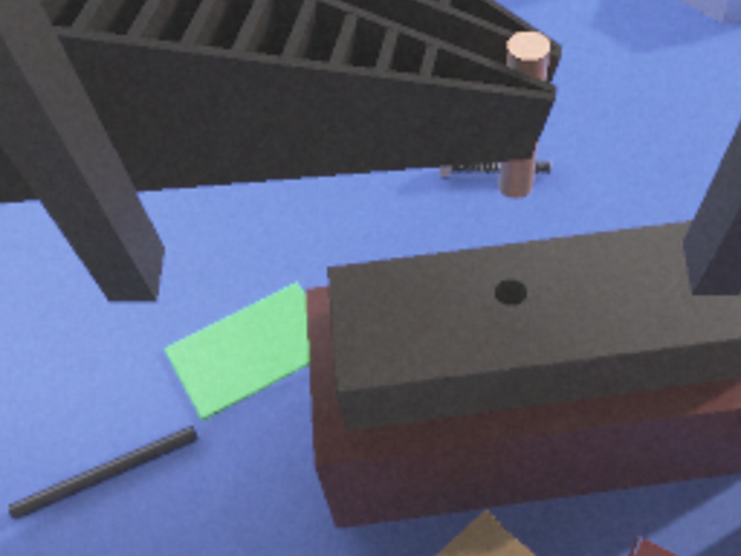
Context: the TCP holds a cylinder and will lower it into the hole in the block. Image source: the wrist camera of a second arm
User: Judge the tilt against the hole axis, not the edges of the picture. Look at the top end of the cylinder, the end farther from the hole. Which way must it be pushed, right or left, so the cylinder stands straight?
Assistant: Left
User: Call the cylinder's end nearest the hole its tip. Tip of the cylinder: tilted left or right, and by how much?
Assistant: Left by 2°
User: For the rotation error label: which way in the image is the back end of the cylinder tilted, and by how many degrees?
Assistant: Right, 2°
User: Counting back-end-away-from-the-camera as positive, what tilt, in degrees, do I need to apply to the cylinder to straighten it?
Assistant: 4 degrees
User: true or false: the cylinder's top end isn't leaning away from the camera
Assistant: true
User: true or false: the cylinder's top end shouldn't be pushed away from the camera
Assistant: false
